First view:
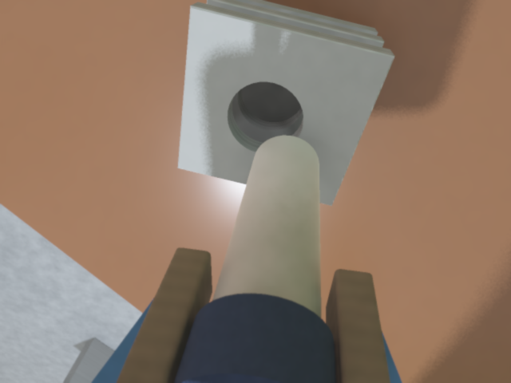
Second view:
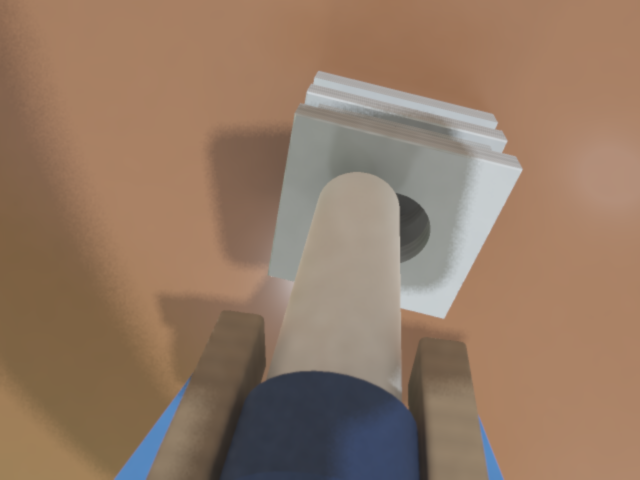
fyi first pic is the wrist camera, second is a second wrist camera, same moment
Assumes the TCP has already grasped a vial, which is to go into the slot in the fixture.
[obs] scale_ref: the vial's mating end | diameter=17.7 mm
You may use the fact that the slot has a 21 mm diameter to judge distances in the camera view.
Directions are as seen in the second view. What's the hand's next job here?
Move the vial 0.67 cm to the right and 0.96 cm further from the camera. Then guide it straight in.
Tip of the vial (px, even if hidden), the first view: (286, 163)
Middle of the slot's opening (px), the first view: (264, 120)
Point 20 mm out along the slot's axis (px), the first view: (254, 155)
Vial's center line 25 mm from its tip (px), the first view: (278, 221)
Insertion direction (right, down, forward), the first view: [0.14, -0.57, 0.81]
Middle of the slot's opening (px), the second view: (385, 230)
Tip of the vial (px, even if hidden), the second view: (358, 206)
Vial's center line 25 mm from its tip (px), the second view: (348, 280)
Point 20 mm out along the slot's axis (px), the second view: (384, 284)
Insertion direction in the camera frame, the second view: [0.14, -0.57, 0.81]
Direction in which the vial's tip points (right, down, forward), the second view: [0.14, -0.57, 0.81]
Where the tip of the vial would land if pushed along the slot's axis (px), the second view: (360, 193)
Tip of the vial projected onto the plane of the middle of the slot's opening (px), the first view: (287, 152)
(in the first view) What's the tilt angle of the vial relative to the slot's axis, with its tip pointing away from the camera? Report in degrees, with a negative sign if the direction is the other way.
0.0
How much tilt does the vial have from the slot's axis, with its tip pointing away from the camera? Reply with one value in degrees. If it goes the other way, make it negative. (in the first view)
0.0
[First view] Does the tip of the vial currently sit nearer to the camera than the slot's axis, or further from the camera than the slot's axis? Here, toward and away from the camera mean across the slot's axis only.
Further
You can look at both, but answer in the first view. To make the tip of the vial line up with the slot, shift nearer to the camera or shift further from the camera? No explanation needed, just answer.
Nearer
